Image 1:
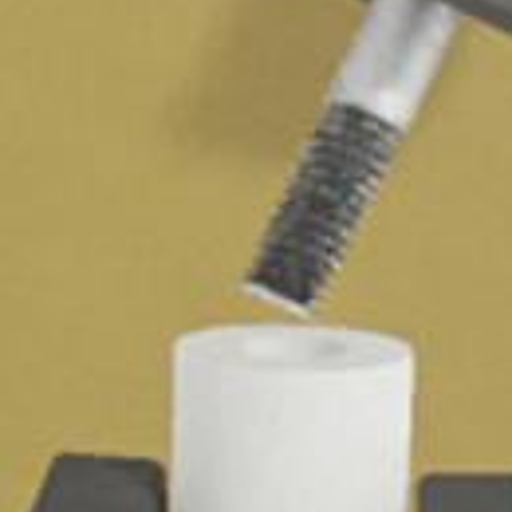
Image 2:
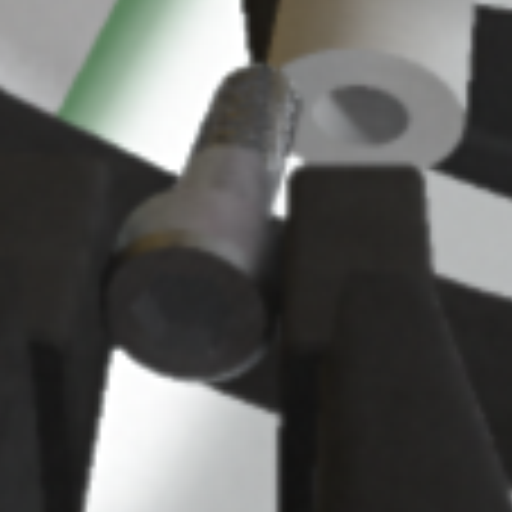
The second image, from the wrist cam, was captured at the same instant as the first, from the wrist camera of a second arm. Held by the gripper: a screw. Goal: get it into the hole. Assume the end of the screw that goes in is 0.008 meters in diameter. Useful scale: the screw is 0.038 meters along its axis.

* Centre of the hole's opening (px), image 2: [361, 116]
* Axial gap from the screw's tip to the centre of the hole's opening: 2 mm
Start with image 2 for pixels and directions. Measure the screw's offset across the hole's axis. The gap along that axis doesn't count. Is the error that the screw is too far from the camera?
No
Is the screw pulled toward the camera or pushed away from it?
pulled
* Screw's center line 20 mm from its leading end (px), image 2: [223, 200]
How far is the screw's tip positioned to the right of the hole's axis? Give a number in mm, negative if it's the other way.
-9
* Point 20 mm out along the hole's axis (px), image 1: [301, 91]
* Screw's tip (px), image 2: [257, 102]
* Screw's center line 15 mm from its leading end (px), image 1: [351, 146]
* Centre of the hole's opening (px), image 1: [293, 347]
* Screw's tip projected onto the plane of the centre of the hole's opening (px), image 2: [260, 87]
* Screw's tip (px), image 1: [274, 304]
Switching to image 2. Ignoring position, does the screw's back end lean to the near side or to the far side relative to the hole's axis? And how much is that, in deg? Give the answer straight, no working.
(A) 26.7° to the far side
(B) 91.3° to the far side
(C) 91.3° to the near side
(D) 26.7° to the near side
D
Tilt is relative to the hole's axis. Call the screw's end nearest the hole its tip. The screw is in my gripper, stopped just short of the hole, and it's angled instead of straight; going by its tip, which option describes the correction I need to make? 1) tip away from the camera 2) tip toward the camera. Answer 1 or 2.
2
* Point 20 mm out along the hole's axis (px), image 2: [334, 298]
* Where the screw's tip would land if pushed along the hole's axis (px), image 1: [274, 324]
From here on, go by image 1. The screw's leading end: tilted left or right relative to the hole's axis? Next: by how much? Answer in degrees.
Left, 24.1°
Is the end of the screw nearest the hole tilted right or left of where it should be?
left
